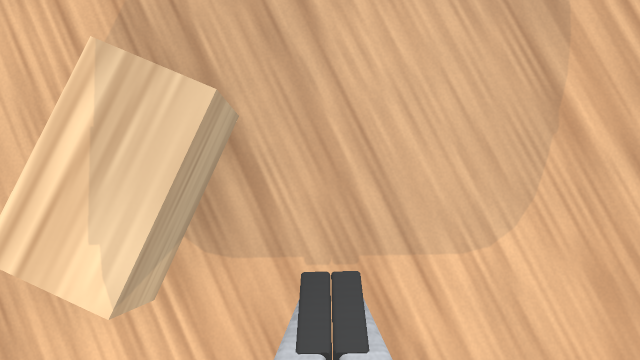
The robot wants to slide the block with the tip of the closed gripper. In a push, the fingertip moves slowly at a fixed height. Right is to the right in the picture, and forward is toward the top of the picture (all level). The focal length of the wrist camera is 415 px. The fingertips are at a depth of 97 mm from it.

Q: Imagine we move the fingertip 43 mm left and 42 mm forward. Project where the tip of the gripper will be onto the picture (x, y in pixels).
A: [157, 107]

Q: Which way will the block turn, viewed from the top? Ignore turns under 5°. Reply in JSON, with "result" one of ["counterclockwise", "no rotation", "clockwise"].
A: {"result": "counterclockwise"}
